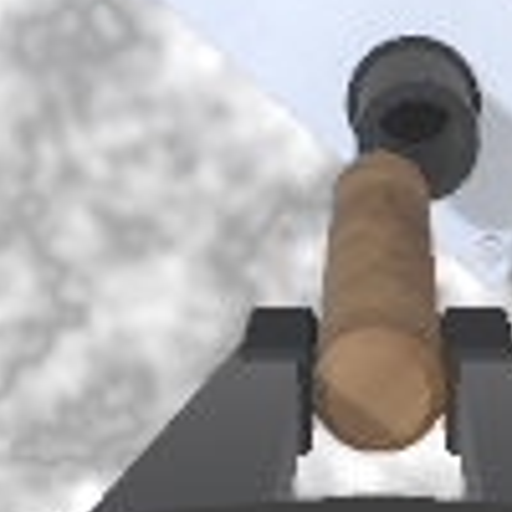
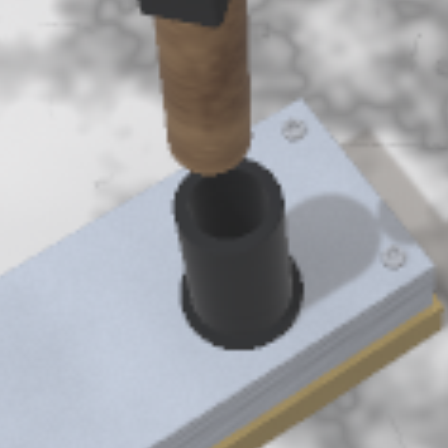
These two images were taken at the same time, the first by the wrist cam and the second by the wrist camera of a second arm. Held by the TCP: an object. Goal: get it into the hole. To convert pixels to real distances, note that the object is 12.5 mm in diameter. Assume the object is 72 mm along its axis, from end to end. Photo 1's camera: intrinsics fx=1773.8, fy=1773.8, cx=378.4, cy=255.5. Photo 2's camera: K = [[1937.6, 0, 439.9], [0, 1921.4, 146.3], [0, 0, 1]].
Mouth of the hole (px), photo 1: [417, 143]
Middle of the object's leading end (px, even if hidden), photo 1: [380, 195]
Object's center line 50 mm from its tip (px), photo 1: [379, 321]
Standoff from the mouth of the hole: 32 mm
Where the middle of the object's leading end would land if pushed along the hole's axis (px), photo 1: [380, 149]
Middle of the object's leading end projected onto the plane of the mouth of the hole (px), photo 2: [224, 233]
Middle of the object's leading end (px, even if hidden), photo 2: [210, 142]
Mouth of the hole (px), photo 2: [228, 203]
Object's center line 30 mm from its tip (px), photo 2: [202, 40]
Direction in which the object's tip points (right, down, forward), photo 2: [-0.07, 0.47, 0.88]
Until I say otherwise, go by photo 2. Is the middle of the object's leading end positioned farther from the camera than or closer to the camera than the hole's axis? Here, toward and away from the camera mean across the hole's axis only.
Closer
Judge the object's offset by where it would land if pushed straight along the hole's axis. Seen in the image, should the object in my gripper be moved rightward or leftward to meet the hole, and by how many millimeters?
Rightward, 1 mm
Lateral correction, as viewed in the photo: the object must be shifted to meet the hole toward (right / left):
Right
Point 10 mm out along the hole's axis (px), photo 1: [419, 156]
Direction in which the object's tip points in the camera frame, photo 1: [0.00, -0.29, 0.96]
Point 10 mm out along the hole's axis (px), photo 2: [224, 175]
